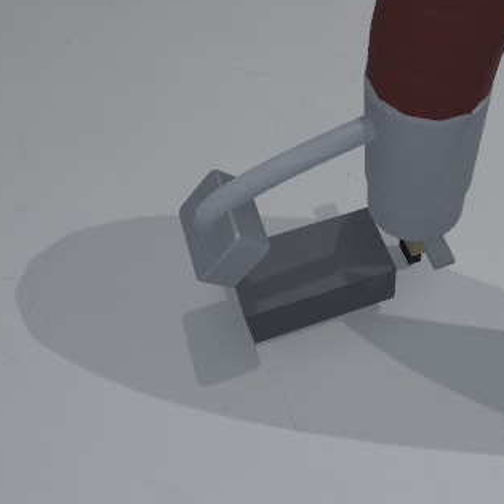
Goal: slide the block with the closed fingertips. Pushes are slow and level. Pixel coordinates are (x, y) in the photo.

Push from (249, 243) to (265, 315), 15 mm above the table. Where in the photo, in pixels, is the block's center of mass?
(311, 274)

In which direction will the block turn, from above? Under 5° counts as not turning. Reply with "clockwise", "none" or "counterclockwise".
counterclockwise
